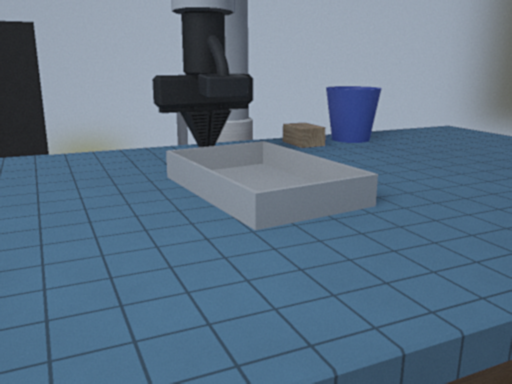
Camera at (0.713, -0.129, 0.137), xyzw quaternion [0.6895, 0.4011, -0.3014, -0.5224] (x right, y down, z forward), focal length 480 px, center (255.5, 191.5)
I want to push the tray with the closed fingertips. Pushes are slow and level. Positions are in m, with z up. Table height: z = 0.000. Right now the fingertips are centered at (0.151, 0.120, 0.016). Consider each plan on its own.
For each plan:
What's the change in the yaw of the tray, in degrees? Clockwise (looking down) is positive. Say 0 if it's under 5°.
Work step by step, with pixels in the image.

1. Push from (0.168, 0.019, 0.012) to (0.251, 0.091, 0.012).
Center of mass: (260, 181)
Path: (133, 166) to (220, 174)
Looking along the push, its line passes 0.004 m left of the center of mass.
The fingertip meets that side 50° from head-on, so it slides along it, and the force ends up left of the center of mass.
That turns it clockwise.
Answer: 17

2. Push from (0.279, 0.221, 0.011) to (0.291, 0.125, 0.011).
Center of mass: (260, 181)
Path: (330, 167) to (265, 179)
Looking along the push, its line passes 0.001 m left of the center of mass.
That leaves almost no lever to turn it.
Answer: 0

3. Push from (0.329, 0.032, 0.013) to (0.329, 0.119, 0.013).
Center of mass: (260, 181)
Path: (198, 198) to (279, 186)
Looking along the push, its line passes 0.038 m right of the center of mass.
Pushing on the right turns it counterclockwise.
Answer: -25
